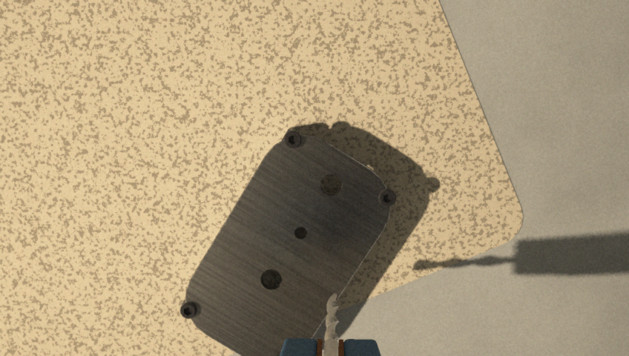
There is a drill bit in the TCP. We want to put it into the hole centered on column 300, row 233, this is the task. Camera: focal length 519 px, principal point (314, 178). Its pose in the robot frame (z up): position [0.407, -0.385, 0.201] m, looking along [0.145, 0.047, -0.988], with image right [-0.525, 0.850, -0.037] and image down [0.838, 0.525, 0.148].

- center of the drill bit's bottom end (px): (333, 298)
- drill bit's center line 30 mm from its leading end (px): (331, 342)
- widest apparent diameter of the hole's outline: 13 px
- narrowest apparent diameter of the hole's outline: 12 px
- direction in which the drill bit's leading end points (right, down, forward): [0.05, -0.18, 0.98]
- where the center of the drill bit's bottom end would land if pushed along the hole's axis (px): (333, 284)
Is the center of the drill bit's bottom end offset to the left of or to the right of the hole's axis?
right
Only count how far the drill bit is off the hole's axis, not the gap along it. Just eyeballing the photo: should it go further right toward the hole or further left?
It should go further left.
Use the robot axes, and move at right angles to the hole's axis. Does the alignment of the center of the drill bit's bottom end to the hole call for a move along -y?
yes
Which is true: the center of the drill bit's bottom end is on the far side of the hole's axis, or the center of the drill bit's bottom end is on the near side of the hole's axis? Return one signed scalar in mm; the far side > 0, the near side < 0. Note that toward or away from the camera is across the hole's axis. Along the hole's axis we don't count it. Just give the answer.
18
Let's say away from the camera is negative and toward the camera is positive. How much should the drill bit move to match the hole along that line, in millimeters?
+18 mm
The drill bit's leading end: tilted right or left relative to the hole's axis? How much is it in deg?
right, 0.6°
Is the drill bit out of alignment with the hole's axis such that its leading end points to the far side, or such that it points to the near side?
near side
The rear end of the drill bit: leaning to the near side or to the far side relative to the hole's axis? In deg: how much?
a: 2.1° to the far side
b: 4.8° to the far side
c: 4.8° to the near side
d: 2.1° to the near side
a
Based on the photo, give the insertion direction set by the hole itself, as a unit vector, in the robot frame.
[0.00, 0.00, -1.00]
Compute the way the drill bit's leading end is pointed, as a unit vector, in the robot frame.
[-0.04, -0.01, -1.00]
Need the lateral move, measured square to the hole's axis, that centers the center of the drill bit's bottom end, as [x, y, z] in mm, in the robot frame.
[-10.1, -20.1, 0.0]
